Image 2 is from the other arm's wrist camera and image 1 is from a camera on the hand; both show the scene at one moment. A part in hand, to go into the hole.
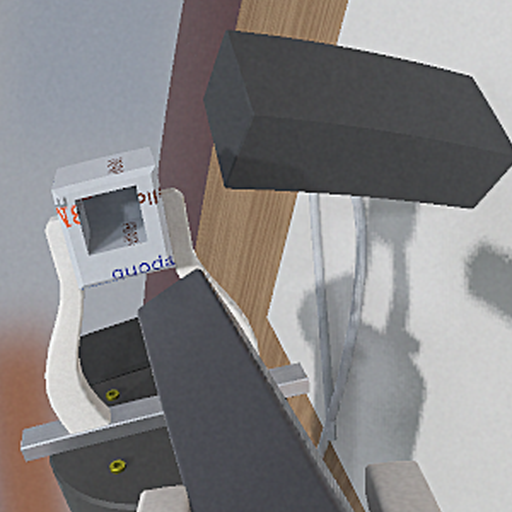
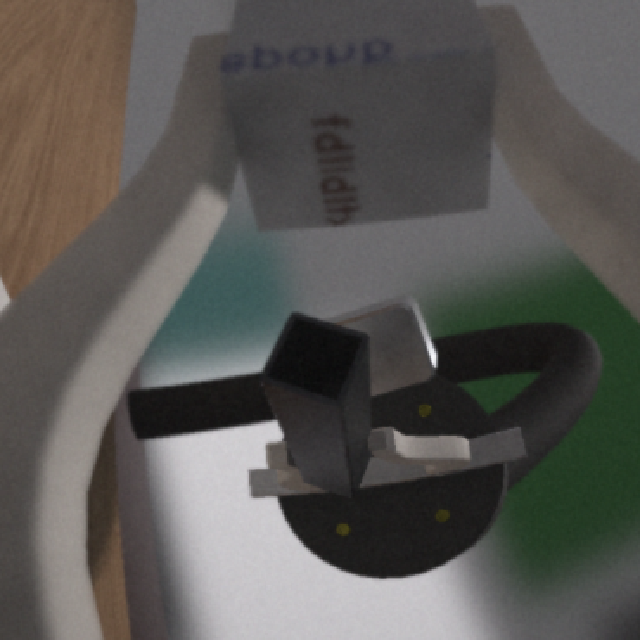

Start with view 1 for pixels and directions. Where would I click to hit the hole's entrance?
(111,220)
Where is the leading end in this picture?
(188,317)
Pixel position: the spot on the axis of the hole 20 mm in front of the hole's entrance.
(113,250)
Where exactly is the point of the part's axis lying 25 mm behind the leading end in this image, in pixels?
(214,374)
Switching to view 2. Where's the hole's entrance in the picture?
(367,136)
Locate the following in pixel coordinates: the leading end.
(315,357)
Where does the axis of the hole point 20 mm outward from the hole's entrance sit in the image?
(376,234)
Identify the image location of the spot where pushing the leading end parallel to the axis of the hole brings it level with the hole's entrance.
(273,190)
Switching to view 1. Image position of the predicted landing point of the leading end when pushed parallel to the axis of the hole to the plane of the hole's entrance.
(166,241)
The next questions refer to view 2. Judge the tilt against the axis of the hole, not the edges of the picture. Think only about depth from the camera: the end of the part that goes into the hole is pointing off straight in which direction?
Toward the camera
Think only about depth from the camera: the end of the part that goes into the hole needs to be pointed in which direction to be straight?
Away from the camera
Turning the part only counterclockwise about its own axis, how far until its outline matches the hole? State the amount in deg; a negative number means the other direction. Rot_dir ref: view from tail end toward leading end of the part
-23
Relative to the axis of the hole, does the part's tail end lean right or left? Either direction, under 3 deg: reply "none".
none
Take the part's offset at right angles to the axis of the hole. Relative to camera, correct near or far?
Far
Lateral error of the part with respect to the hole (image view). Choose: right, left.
Left
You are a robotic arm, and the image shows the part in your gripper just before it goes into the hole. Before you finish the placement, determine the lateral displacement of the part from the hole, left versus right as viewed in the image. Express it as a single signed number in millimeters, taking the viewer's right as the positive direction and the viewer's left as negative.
-13.1 mm
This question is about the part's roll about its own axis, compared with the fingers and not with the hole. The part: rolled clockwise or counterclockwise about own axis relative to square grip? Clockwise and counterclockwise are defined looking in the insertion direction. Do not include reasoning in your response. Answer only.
Counterclockwise
